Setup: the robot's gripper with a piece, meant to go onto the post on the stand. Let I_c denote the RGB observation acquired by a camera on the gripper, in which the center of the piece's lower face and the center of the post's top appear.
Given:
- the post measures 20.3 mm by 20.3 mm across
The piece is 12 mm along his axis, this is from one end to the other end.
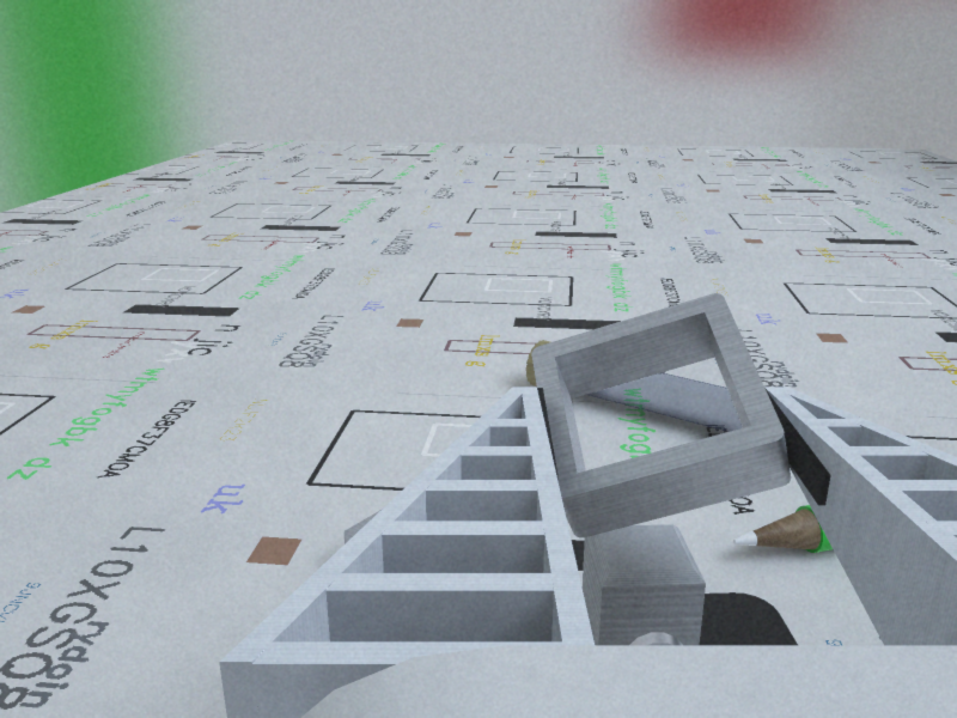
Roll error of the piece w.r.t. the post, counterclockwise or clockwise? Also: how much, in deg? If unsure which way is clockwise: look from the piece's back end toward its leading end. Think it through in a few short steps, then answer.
Across its leading end, its midline runs from (560, 459) to (759, 403)
Matched to the post, that would run from (560, 462) to (758, 400)
So it's rolled about 3° clockwise
Answer: 3 deg clockwise
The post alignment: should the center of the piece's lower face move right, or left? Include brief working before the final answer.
Leading end at (657, 432), post at (643, 546)
Gap along the axis ≈ 29.1 mm
Pushed straight on, it lands at (647, 566)
Its miss has a component of 5.5 px right
Scale that way ≈ 5.11 px/mm
Offset = 5.5 / 5.11 = 1.1 mm
Answer: left
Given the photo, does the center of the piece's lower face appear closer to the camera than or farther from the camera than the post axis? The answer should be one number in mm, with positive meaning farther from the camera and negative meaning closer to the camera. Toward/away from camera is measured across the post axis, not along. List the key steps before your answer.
Leading end at (657, 432), post at (643, 546)
Gap along the axis ≈ 29.1 mm
Pushed straight on, it lands at (647, 566)
Its miss has a component of 18.7 px closer to the camera
Scale that way ≈ 2.79 px/mm
Offset = 18.7 / 2.79 = 6.7 mm
Answer: -6.7
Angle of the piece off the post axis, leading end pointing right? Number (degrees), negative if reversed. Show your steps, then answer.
Leading end at (657, 432)
10 mm back along its center line: (646, 396)
If it were straight, that would be at (661, 381)
The difference has a component of 13.8 px left
At about 5.72 px/mm, that's 13.8 / 5.72 = 2.4 mm
Its back end leans asin(2.4 / 10) = 14° that way, so its leading end points right
Answer: +14
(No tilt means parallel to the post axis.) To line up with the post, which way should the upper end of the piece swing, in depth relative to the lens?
Away from the lens
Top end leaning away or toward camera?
toward
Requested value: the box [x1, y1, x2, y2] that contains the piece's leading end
[547, 336, 794, 541]
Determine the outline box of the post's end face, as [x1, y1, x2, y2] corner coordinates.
[596, 524, 693, 571]
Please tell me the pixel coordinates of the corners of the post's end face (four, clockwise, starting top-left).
(596, 526), (672, 524), (693, 569), (611, 571)
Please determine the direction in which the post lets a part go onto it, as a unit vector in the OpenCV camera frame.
[0.00, 0.93, 0.36]
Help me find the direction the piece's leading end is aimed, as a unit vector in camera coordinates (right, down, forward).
[0.33, 0.69, 0.65]
